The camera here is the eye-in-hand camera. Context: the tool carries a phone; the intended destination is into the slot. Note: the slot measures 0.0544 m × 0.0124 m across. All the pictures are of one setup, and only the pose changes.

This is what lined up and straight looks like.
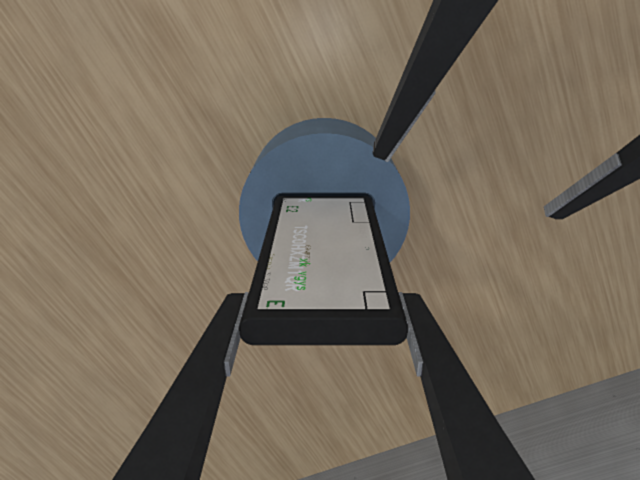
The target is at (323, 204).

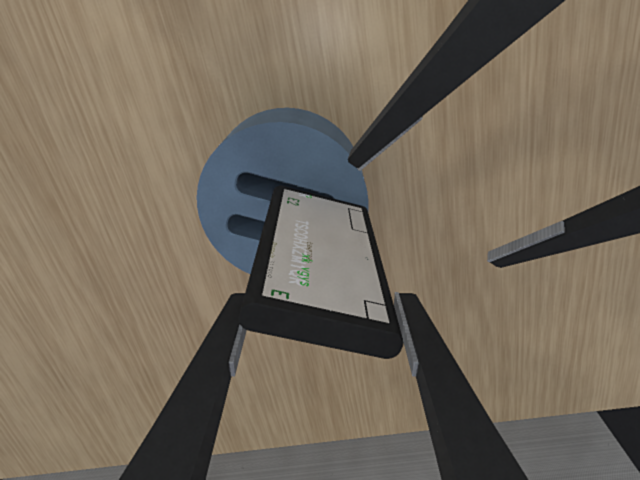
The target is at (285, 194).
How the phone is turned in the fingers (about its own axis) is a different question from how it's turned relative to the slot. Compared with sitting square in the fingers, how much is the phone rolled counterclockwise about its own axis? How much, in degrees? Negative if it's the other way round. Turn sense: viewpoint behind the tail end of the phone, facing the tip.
-15

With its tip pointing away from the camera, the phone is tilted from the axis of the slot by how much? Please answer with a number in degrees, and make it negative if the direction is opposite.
0
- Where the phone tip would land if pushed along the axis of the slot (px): (320, 203)

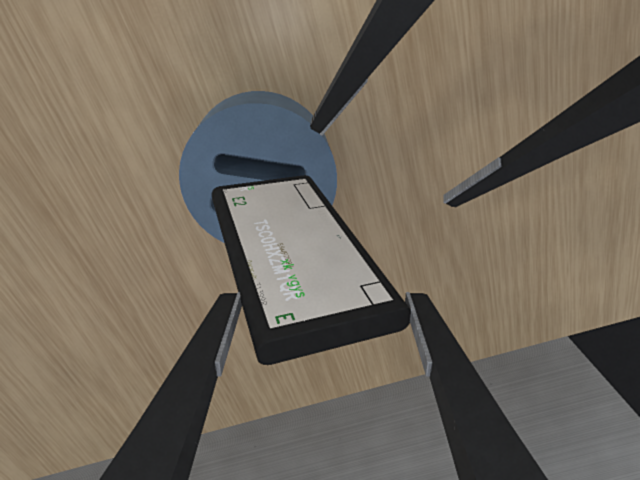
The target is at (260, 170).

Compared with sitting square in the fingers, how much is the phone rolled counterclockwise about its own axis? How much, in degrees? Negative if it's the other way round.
-1

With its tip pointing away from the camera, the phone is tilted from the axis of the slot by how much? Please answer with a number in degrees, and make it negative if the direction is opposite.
-3
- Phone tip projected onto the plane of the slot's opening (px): (265, 167)

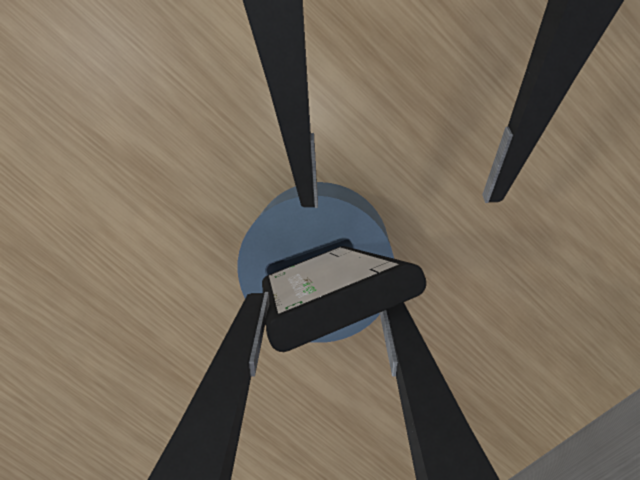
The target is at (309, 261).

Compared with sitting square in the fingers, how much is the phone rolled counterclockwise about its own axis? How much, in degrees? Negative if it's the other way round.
21

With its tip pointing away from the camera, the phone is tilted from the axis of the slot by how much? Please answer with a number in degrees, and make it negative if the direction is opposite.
18
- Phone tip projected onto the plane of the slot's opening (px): (309, 261)

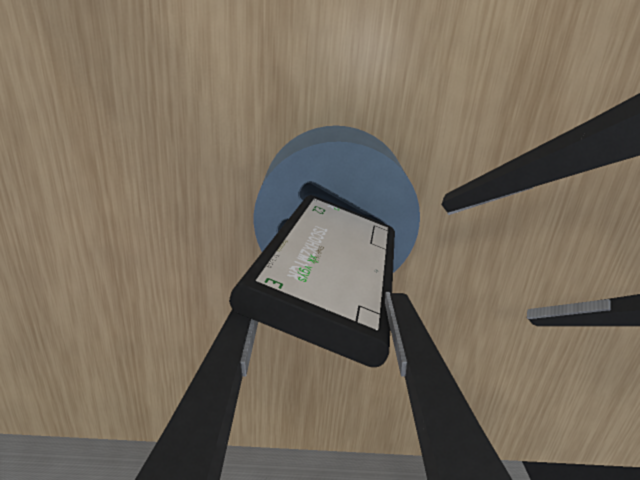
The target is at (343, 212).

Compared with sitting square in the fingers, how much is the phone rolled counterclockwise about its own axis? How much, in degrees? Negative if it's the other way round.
-20

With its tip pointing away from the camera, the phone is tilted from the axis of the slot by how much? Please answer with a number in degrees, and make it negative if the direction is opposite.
6
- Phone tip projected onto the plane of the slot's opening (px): (347, 214)

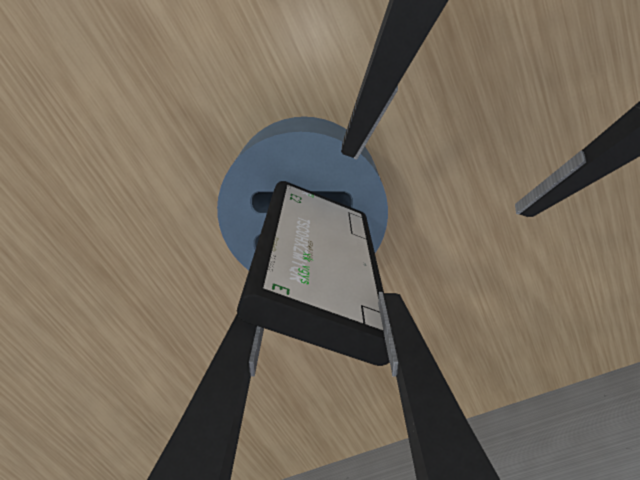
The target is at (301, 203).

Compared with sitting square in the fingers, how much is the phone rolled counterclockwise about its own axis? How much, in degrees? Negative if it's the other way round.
-23

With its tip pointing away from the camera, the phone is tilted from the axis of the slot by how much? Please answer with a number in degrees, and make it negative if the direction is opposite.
0
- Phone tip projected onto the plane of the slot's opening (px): (320, 204)

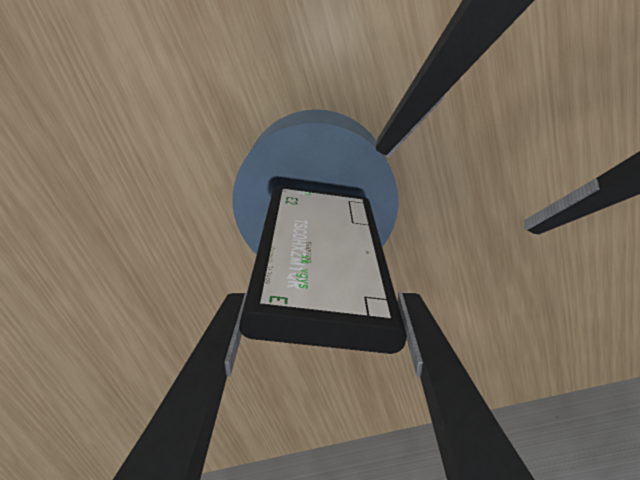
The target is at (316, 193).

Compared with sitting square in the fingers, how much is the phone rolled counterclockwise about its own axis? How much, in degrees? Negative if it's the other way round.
-9

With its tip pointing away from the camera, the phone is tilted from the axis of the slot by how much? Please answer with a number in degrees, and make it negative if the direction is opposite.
-2
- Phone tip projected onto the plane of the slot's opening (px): (321, 193)

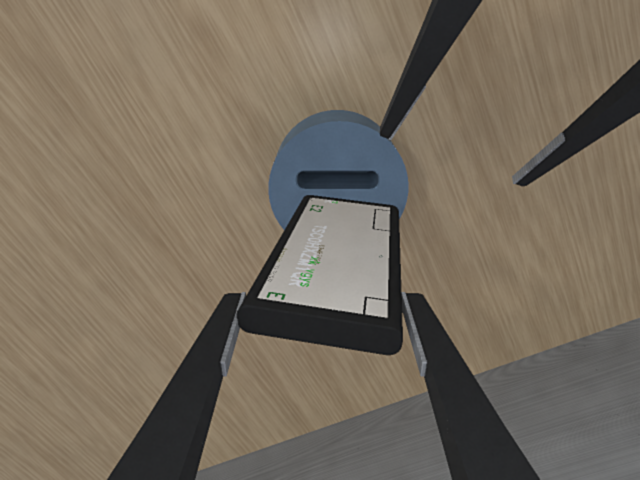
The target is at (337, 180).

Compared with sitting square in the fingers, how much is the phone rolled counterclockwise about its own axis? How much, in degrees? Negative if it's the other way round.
-4

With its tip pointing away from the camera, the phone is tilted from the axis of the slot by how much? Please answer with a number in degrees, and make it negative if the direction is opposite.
2
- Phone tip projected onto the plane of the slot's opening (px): (345, 176)
